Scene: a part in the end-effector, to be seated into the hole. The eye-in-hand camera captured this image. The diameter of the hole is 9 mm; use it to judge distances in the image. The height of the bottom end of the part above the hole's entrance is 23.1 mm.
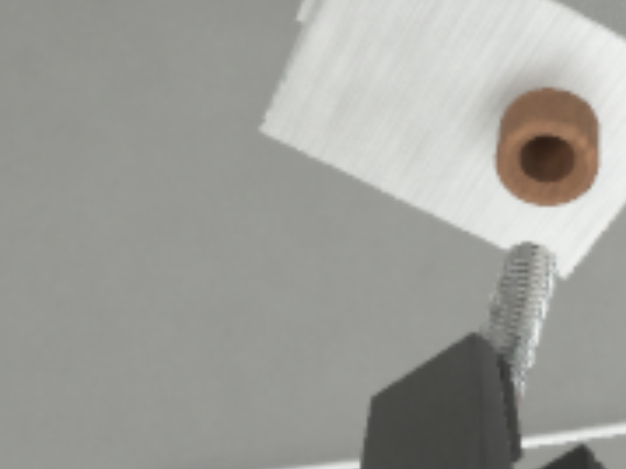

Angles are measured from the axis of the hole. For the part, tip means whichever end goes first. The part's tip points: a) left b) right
b
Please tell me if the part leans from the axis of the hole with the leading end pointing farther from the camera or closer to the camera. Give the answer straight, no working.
closer
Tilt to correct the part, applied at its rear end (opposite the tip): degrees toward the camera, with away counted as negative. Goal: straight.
8°
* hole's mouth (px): (546, 165)
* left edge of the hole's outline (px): (518, 163)
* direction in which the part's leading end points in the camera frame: [0.29, -0.71, 0.65]
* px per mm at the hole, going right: 6.4
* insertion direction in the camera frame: [0.13, -0.63, 0.77]
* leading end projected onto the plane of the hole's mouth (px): (540, 169)
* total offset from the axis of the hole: 0.001 m
